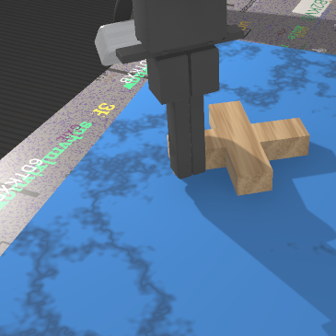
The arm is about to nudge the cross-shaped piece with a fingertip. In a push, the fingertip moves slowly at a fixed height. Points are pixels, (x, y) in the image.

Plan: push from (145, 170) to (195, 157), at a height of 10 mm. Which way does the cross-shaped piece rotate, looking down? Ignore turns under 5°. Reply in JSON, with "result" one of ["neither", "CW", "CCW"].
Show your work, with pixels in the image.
In the image, it goes mostly right.
The center of mass is at (238, 145).
The push's line passes through the center of mass.
Pushing right, through the center of mass, slides it with almost no turn.
Answer: {"result": "neither"}
